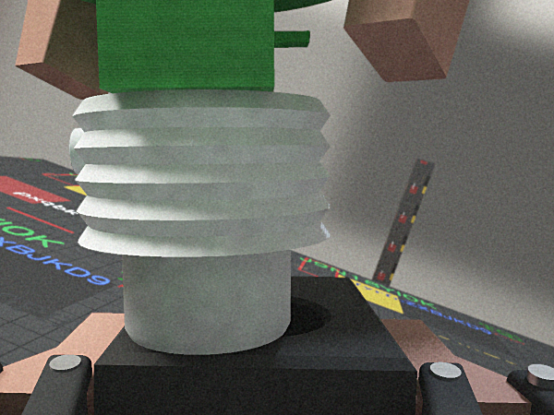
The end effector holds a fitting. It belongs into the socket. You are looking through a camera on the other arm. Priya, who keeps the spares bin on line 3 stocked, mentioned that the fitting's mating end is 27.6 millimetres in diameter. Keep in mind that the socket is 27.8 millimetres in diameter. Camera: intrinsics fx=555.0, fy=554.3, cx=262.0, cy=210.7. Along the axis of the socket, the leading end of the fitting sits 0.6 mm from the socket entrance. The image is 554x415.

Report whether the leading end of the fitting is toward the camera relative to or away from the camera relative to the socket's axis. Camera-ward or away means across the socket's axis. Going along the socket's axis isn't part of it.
Toward

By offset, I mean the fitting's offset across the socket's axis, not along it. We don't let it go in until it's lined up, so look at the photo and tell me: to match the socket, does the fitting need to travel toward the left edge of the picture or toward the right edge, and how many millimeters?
Toward the right edge, 7.7 mm

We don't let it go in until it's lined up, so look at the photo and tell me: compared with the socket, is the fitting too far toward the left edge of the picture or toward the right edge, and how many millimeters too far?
Toward the left edge, 7.7 mm

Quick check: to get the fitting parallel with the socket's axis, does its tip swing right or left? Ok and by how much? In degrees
1.9° left

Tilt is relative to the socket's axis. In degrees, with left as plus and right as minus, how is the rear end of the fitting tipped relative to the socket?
+1.9°
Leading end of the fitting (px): (208, 326)
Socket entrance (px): (252, 312)
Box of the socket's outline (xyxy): [178, 293, 325, 336]
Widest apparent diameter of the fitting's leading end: 156 px
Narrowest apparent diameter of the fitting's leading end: 48 px
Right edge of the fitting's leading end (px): (286, 324)
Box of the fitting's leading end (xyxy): [129, 306, 286, 354]
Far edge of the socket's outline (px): (250, 293)
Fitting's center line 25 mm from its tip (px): (205, 178)
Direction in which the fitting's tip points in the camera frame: [0.01, 0.99, 0.10]
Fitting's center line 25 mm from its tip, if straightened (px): (210, 178)
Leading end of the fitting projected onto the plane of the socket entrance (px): (208, 330)
